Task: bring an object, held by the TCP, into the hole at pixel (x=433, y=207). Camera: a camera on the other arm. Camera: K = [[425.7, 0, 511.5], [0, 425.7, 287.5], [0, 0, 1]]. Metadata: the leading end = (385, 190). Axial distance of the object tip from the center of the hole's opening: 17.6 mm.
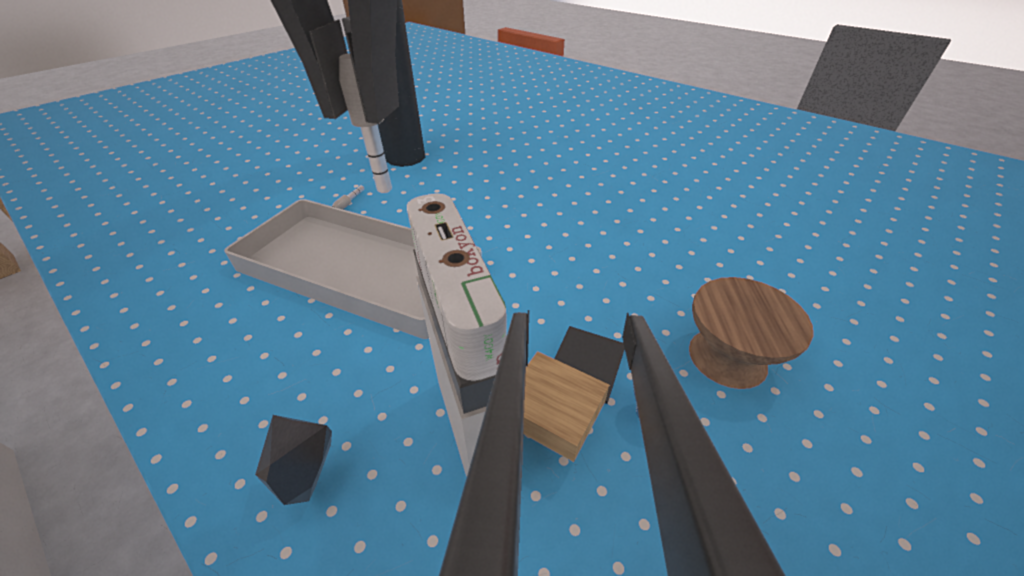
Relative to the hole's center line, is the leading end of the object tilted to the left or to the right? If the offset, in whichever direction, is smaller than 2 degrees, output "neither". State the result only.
neither

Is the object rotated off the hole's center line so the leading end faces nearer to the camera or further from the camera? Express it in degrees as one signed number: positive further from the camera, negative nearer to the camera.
0

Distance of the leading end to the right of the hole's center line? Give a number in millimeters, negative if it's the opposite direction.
-20

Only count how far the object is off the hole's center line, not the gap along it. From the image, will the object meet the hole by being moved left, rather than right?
No

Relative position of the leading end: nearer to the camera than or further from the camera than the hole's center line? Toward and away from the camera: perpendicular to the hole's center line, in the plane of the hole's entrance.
Nearer

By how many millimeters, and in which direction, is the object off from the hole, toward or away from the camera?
9 mm toward the camera
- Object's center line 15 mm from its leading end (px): (376, 157)
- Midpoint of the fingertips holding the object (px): (362, 111)
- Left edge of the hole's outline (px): (426, 208)
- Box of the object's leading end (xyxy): [379, 187, 390, 193]
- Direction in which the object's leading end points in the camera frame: [0.02, 0.73, 0.68]
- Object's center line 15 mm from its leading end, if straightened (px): (377, 157)
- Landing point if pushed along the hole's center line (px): (393, 224)
